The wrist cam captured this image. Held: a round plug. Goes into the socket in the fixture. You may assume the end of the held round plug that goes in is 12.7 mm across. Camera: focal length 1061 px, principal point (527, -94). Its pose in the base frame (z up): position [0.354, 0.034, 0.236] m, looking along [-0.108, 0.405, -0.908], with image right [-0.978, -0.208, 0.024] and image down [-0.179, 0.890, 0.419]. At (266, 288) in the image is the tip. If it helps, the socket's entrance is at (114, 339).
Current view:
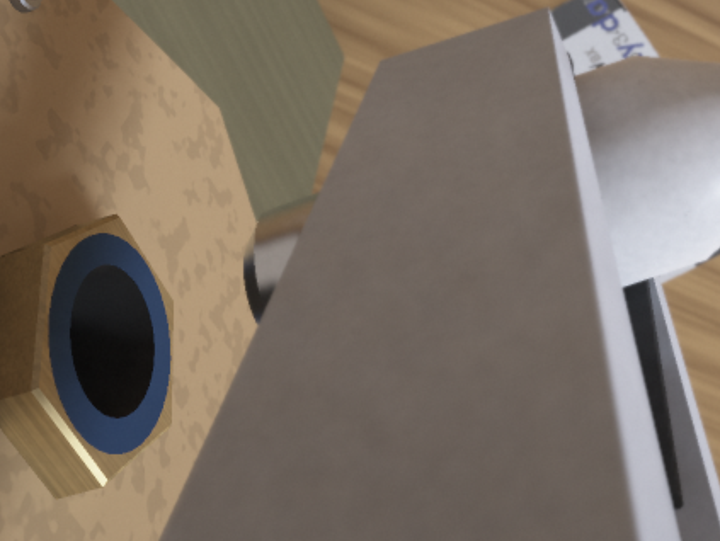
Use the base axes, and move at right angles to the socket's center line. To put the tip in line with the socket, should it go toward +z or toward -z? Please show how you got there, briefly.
Move toward the bottom of the picture ≈ 0.6 mm, along [-0.39, 0.66, 0.64]
Move further from the camera ≈ 2.3 mm, along [-0.33, 0.55, -0.77]
z: 0.6 × 0.64 + 2.3 × -0.77 = -1.4 mm
Answer: -z

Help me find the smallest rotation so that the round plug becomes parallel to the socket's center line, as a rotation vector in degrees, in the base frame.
[-2, 3, 0]

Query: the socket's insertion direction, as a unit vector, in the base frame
[0.86, 0.51, 0.00]

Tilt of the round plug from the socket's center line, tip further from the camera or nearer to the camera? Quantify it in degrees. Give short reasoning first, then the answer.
If it were straight, the round plug would be seen about 66° from end-on
It's seen about 68° from end-on
Its back end leans 68 - 66 = 2° further from the camera, so its tip points nearer to the camera
Answer: 2° nearer

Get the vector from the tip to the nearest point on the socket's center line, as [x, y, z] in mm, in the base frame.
[-1.0, 1.7, -1.3]

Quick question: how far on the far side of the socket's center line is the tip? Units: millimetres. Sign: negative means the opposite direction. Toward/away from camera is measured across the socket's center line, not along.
-2.3

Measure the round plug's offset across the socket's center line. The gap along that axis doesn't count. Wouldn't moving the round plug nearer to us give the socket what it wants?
No

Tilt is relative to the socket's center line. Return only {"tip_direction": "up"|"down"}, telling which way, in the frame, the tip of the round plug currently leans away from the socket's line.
{"tip_direction": "down"}

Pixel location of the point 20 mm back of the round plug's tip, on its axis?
(486, 215)

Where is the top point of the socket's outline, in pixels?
(103, 265)

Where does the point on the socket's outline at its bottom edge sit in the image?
(125, 416)

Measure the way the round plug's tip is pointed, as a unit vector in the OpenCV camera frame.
[-0.94, 0.33, 0.06]

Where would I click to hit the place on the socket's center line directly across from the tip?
(279, 293)

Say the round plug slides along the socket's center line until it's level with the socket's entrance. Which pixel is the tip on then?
(98, 335)

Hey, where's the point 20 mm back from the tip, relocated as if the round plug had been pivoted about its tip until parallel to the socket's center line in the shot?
(487, 227)
